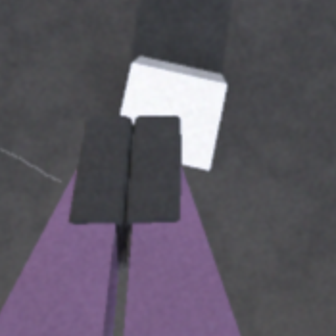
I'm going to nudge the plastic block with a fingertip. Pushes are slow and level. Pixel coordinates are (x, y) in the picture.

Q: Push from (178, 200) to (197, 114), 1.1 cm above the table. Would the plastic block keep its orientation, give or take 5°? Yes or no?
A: No
